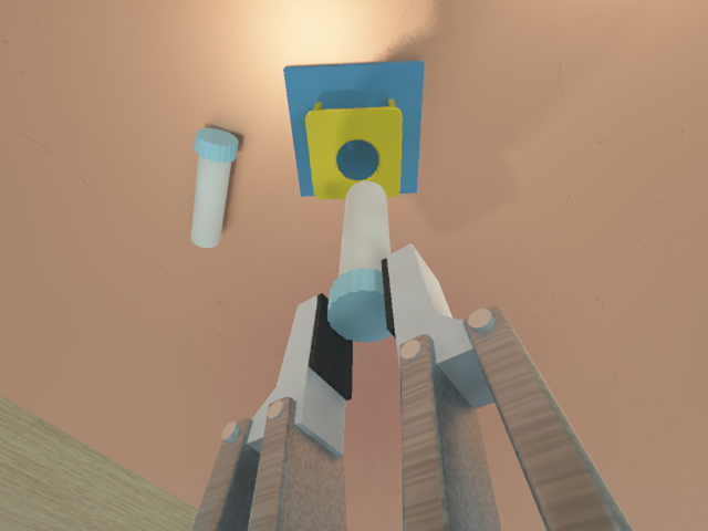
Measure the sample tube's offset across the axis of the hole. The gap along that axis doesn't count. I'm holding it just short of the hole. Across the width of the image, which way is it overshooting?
To the right.

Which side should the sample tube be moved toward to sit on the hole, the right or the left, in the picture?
left

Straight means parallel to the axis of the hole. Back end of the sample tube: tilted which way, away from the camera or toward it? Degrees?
Away from the camera, 3°

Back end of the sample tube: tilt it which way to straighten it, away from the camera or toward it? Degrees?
Toward the camera, 3°

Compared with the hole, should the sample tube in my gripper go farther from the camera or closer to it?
It should go closer to the camera.
